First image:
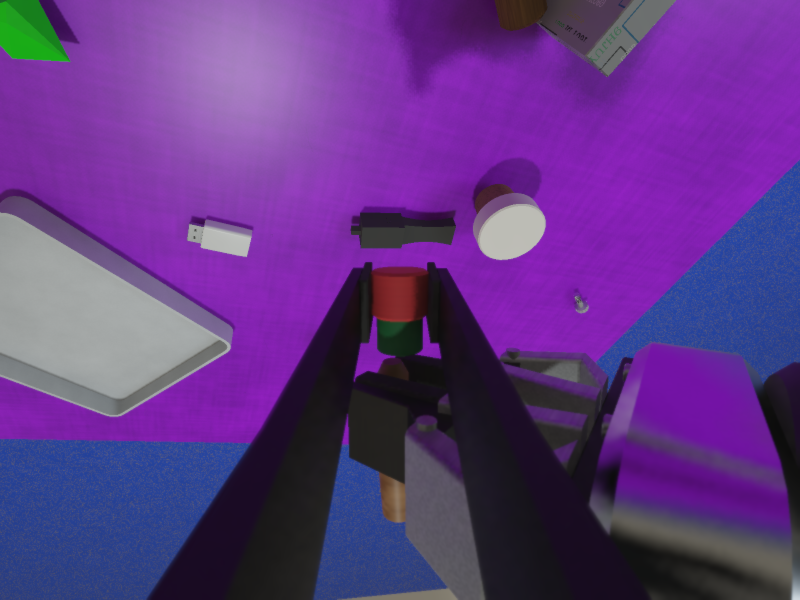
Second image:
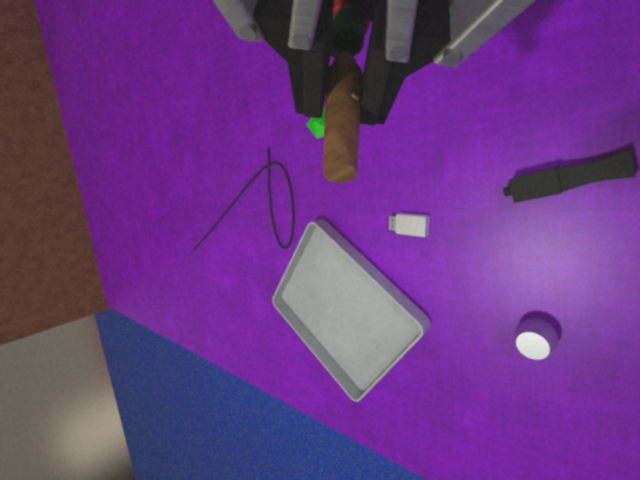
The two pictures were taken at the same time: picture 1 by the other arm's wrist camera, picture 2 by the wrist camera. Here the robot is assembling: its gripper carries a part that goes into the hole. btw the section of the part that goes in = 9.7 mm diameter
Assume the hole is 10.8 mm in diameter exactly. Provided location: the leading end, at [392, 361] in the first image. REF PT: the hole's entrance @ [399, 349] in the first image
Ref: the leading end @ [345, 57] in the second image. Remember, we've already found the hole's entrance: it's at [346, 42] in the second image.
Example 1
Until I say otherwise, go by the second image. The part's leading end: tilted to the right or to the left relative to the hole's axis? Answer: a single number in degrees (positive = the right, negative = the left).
-4
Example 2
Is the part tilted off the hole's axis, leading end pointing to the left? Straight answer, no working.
yes
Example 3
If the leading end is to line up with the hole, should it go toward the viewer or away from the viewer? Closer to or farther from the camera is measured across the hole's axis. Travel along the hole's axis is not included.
toward
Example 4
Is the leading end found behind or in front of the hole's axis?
behind
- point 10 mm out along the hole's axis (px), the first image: [400, 380]
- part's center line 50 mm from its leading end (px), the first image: [398, 501]
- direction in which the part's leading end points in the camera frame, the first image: [-0.04, -0.97, -0.24]
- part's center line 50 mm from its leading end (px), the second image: [340, 164]
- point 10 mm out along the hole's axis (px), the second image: [343, 61]
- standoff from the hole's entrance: 4 mm
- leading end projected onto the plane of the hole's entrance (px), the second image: [346, 50]
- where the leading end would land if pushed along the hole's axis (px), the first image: [391, 347]
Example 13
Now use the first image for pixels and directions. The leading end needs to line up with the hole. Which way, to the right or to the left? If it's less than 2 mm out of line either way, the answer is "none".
right
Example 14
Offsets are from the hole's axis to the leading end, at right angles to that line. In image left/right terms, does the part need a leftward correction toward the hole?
No
